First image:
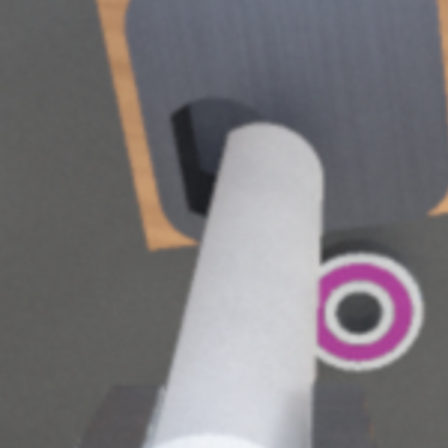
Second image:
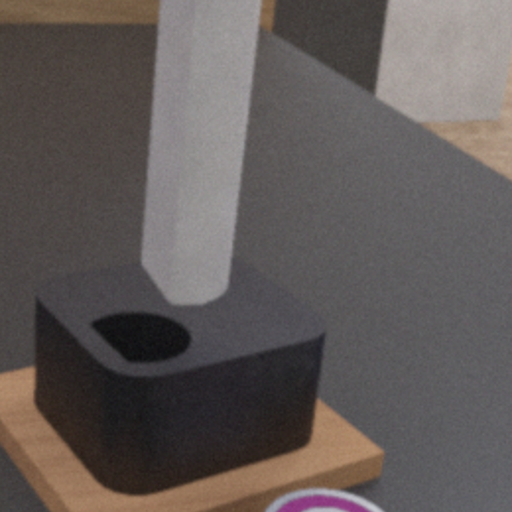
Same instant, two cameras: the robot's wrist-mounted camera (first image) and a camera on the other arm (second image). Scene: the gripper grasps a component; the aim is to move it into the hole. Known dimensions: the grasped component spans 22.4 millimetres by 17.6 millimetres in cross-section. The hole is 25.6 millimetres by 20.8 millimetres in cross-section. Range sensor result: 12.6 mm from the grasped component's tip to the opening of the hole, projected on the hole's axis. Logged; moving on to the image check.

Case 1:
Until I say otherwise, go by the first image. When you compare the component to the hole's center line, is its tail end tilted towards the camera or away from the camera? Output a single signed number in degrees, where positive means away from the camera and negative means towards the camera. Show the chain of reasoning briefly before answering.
If it were straight, the component would be seen about 17° from end-on
It's seen about 22° from end-on
Its tail end leans 22 - 17 = 5° away from the camera, so its tip points towards the camera
Answer: 5
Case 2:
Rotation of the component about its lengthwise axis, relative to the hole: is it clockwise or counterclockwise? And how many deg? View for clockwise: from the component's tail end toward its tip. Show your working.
Across its tip, its midline runs from [225, 176] to [304, 177]
Matched to the hole, that would run from [226, 181] to [303, 172]
So it's rolled about 8° clockwise
Answer: clockwise, 8°
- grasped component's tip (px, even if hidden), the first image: [264, 176]
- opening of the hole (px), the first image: [218, 159]
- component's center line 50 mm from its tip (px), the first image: [246, 294]
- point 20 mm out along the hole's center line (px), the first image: [209, 188]
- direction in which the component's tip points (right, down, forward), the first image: [-0.07, -0.46, 0.88]
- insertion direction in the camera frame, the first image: [-0.09, -0.39, 0.92]
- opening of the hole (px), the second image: [137, 336]
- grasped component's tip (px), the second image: [179, 283]
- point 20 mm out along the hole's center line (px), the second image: [142, 259]
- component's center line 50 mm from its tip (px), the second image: [198, 82]
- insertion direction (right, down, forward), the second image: [-0.08, 0.92, 0.39]
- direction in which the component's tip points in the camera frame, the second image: [-0.10, 0.88, 0.47]
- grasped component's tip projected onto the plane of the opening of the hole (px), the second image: [176, 330]
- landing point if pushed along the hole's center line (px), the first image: [267, 159]
